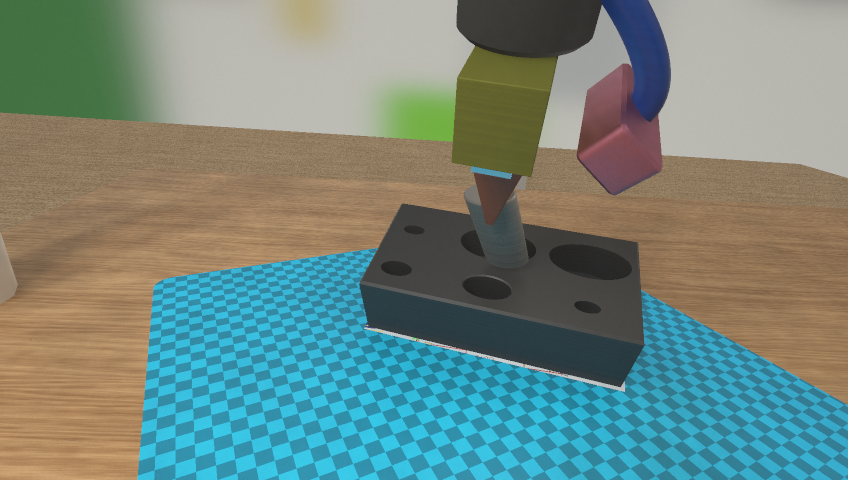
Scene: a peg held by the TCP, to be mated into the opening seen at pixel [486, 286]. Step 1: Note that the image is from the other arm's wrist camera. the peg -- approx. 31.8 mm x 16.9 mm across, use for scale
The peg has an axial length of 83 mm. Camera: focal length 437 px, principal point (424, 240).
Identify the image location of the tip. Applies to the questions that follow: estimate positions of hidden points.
(507, 258)
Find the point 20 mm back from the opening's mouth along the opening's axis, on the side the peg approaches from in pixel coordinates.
(488, 268)
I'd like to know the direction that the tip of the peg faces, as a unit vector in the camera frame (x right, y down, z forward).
[0.28, 0.50, 0.82]
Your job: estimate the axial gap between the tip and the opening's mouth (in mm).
8.6
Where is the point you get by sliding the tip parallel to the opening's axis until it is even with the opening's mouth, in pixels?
(506, 266)
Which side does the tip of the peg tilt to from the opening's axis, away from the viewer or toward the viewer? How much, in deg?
17° away
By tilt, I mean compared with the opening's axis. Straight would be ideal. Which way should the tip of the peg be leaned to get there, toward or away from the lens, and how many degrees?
Toward the lens, 17°
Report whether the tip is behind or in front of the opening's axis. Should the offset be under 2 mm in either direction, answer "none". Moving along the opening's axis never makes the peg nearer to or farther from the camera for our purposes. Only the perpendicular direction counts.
Behind
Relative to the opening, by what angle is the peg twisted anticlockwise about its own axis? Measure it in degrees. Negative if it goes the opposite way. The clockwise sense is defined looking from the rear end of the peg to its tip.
0
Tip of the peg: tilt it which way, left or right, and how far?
11° to the left
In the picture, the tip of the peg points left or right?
right
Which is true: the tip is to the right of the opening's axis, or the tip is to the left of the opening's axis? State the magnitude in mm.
12.1 mm right
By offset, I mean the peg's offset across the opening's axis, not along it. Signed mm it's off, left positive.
-12.1 mm
